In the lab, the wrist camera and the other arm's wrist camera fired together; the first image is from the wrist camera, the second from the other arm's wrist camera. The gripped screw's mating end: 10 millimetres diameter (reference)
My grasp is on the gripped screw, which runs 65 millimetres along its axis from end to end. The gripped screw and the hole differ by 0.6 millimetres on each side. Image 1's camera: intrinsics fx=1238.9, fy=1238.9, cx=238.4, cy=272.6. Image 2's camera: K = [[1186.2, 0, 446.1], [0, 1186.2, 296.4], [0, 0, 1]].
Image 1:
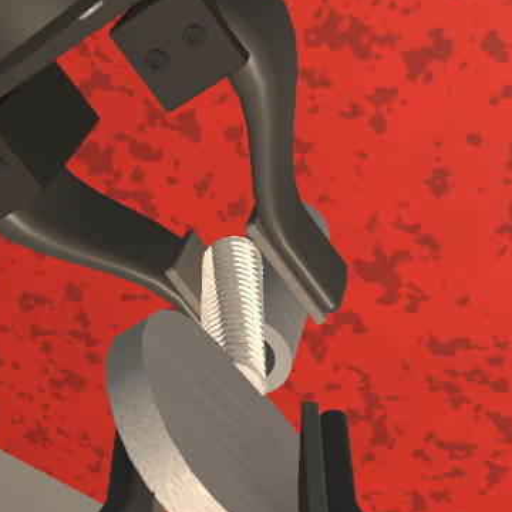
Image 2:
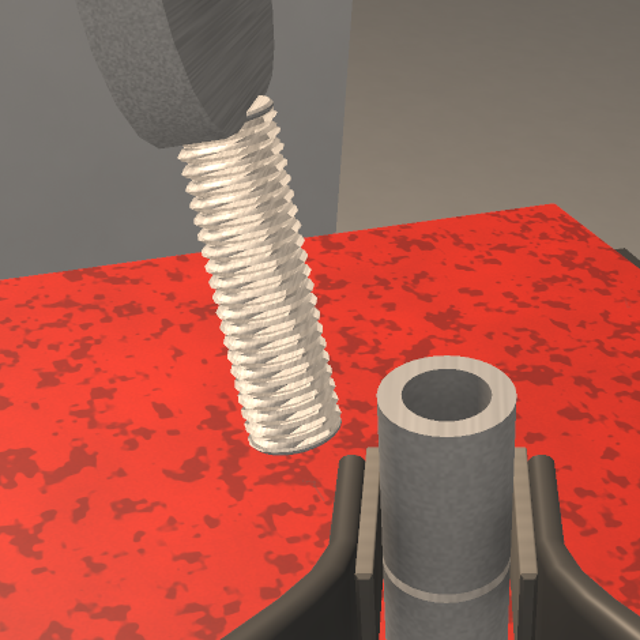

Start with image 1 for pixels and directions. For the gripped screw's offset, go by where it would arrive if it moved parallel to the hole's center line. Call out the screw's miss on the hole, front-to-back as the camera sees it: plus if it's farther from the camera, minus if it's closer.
-24.9 mm

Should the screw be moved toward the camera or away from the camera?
away from the camera

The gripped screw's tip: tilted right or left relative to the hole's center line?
left

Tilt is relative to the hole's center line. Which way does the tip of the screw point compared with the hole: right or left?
Left

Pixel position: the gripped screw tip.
(232, 260)

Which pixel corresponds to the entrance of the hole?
(245, 356)

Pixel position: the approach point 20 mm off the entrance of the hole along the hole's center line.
(220, 423)

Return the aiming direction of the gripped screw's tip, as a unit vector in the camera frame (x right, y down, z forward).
[0.00, -0.54, 0.84]

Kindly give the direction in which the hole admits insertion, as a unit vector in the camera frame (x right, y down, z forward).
[0.21, -0.51, 0.84]

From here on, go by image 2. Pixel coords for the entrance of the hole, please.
(446, 394)

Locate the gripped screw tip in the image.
(296, 432)

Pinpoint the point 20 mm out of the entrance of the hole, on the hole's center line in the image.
(446, 251)

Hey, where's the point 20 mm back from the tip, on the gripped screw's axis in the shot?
(254, 253)

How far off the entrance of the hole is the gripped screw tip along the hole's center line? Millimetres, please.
10.1 mm

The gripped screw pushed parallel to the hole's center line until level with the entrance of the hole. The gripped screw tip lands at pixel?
(302, 507)

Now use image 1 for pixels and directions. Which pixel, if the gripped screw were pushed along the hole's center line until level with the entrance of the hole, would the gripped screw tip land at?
(245, 231)

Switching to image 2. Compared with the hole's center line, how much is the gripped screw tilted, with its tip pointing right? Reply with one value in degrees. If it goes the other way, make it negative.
8

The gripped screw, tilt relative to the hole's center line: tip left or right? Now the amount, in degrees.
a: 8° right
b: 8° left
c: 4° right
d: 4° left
a
